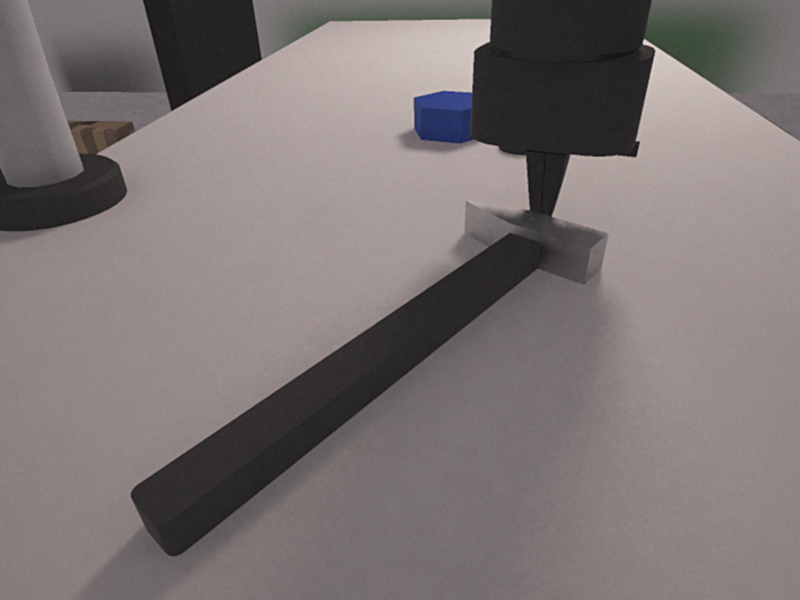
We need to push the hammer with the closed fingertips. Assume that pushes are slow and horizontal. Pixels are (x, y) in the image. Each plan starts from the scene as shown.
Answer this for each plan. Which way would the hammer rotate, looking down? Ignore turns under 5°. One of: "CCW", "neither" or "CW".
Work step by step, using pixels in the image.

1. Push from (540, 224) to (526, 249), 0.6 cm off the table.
Center of mass: (521, 253)
The line of the push goes through the center of mass.
That leaves almost no lever to turn it.
Answer: neither

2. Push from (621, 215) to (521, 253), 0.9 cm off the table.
Center of mass: (521, 253)
The line of the push goes through the center of mass.
That leaves almost no lever to turn it.
Answer: neither

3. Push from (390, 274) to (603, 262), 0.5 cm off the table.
Center of mass: (521, 253)
Looking along the push, its line passes 0.6 cm right of the center of mass.
Pushing on the right turns it counterclockwise.
Answer: CCW
